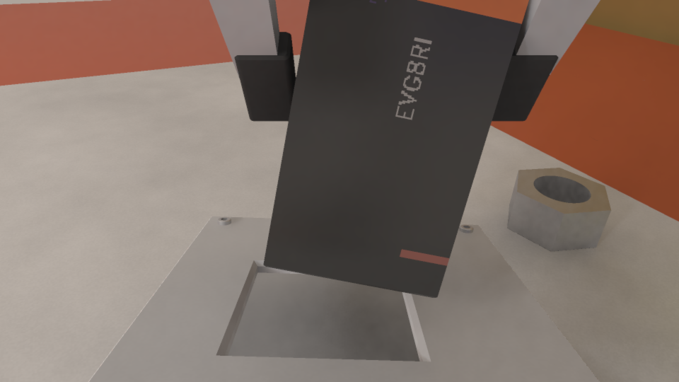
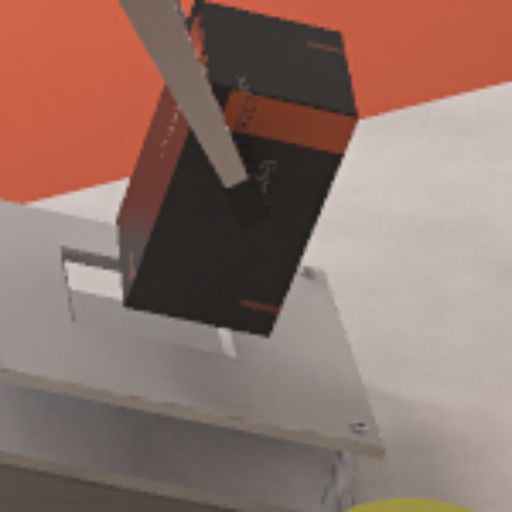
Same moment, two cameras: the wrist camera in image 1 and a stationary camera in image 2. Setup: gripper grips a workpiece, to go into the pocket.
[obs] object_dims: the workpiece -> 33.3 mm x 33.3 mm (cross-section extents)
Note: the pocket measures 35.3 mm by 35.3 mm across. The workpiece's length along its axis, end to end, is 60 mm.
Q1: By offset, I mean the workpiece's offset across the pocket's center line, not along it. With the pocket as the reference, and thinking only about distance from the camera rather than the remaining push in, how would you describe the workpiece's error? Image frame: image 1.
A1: Further from the camera than the target
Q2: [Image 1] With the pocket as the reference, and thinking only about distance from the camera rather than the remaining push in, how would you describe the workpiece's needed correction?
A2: Closer to the camera
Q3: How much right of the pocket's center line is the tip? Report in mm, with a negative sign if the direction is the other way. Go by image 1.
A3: 4.4
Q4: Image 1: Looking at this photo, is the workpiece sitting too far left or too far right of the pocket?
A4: It's sitting too far right.
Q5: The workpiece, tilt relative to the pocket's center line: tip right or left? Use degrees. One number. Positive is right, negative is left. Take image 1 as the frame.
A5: -9.8
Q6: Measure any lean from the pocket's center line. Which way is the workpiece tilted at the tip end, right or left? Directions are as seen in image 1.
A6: Left
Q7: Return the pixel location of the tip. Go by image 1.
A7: (349, 246)
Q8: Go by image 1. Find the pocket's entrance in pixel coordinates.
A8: (326, 301)
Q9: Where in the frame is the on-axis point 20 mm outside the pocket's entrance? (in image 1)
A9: (329, 213)
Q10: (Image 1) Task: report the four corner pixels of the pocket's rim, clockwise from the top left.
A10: (257, 262), (399, 266), (423, 357), (223, 351)
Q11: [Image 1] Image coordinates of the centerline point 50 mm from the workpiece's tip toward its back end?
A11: (404, 9)
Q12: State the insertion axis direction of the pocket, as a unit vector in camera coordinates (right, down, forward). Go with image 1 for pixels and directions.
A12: [-0.03, 0.95, 0.30]
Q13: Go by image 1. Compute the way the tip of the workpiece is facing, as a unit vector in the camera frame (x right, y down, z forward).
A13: [-0.20, 0.93, 0.30]
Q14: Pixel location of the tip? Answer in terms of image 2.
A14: (190, 278)
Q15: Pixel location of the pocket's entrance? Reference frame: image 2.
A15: (146, 300)
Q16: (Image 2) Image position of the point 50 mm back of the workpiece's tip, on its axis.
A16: (261, 95)
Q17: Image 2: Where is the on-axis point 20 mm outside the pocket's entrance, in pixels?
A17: (171, 222)
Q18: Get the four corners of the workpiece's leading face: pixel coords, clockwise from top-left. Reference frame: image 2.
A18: (118, 221), (253, 250), (266, 337), (125, 307)
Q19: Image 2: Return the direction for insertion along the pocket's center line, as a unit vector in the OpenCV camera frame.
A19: [-0.26, 0.86, 0.43]
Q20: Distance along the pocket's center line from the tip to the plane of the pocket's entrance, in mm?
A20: 9.7 mm
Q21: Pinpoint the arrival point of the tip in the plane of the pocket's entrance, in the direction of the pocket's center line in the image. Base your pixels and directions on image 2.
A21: (178, 316)
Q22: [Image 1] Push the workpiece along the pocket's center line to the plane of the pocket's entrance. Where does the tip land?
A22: (347, 286)
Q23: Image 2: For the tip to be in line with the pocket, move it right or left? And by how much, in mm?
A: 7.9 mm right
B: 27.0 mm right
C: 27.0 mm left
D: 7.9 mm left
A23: D
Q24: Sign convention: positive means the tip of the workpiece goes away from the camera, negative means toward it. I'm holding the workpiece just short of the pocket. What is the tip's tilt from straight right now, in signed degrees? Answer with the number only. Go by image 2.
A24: 9.5
